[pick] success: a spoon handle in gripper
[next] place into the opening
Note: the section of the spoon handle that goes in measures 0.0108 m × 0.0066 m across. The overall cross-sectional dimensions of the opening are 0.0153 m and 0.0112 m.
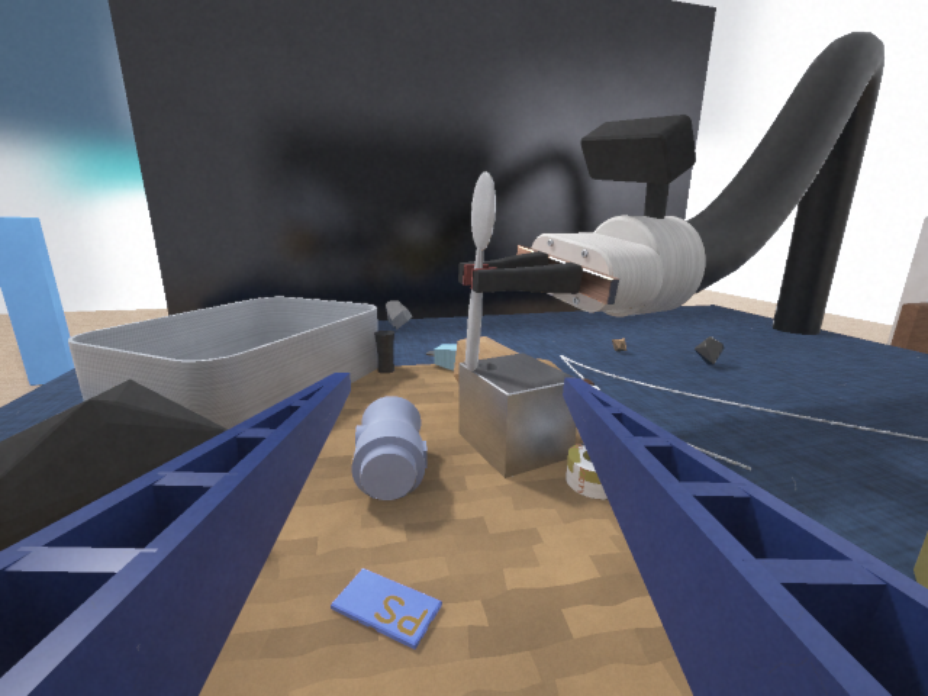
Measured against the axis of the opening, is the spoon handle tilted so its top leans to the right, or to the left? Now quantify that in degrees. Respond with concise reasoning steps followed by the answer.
Leading end at (470, 368)
50 mm back along its center line: (476, 294)
If it were straight, that would be at (471, 292)
The difference has a component of 5.0 px to the right
At about 1.65 px/mm, that's 5.0 / 1.65 = 3.0 mm
Its top leans asin(3.0 / 50) = 3° that way, so its leading end points to the left
=> 3° right

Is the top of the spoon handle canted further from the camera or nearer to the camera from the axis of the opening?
Nearer

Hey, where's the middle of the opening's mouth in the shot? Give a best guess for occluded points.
(488, 366)

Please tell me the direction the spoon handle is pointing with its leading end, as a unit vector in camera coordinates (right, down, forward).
[-0.06, 0.91, 0.40]

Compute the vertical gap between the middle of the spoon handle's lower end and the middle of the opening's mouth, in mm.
0.6

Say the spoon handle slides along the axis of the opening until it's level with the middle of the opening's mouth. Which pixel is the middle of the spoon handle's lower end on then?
(470, 369)

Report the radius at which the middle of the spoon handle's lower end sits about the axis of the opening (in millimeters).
13.4
